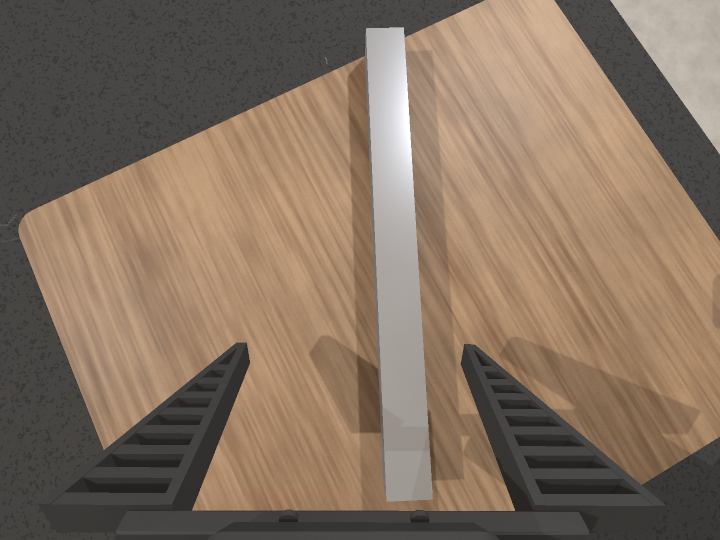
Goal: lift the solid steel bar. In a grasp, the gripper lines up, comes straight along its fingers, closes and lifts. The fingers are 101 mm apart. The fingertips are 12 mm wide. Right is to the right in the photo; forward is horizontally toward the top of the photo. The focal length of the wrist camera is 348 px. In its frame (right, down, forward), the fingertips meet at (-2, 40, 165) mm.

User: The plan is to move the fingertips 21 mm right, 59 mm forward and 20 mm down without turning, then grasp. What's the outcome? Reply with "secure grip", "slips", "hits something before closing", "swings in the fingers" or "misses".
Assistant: secure grip
